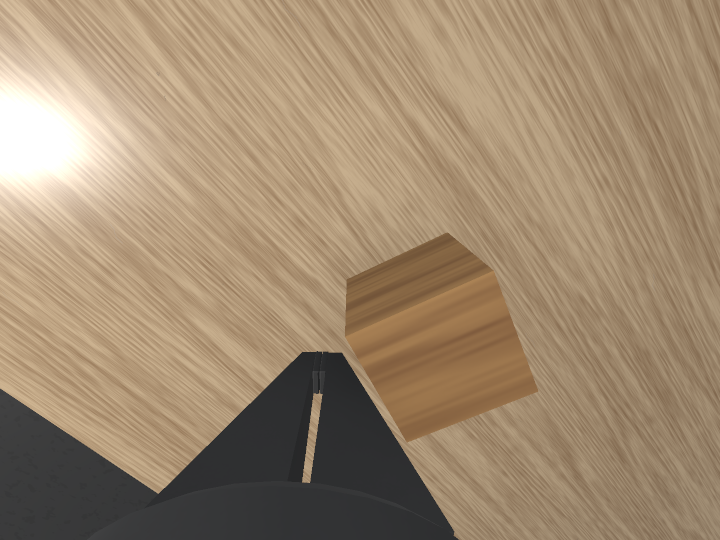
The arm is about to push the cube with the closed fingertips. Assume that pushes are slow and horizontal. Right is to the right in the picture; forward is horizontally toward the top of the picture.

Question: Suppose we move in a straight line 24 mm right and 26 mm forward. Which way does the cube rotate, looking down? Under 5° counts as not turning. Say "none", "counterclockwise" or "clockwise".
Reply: clockwise

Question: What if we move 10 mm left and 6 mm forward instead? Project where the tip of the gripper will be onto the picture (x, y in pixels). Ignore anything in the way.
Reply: (296, 349)

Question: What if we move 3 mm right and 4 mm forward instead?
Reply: (329, 353)

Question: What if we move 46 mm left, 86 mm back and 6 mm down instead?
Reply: (242, 494)

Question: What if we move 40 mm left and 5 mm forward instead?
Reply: (225, 353)
